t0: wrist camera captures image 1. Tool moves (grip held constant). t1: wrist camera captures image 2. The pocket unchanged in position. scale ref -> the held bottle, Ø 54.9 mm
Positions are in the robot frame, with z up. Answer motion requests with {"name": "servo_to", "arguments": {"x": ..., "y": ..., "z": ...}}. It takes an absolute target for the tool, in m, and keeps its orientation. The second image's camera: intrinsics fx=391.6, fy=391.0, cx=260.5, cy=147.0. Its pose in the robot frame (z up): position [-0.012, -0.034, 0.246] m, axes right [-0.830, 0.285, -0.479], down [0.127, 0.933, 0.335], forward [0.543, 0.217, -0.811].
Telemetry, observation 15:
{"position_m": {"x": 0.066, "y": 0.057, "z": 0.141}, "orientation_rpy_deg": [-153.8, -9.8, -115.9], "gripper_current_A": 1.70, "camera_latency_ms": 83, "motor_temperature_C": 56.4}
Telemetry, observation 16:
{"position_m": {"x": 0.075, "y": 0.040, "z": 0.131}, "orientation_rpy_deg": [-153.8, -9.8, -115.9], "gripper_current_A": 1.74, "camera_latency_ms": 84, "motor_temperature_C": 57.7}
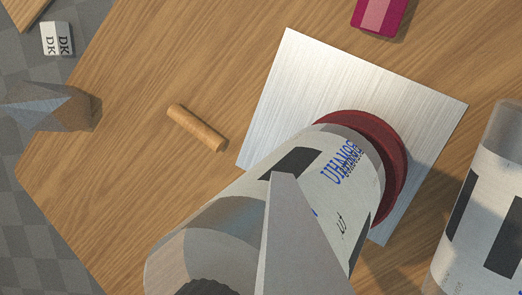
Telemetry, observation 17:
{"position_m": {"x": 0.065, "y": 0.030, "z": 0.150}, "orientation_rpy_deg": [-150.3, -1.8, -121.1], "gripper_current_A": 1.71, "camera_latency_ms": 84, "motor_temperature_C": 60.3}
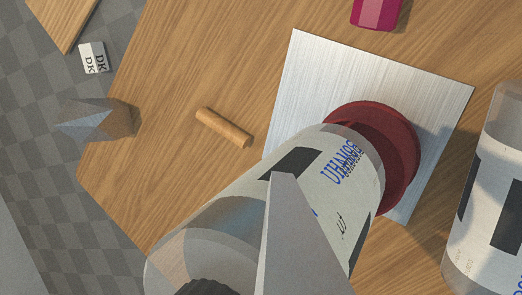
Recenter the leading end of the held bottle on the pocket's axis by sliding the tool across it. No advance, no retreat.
{"name": "servo_to", "arguments": {"x": 0.065, "y": 0.040, "z": 0.150}}
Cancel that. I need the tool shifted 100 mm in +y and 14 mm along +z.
{"name": "servo_to", "arguments": {"x": 0.065, "y": 0.130, "z": 0.164}}
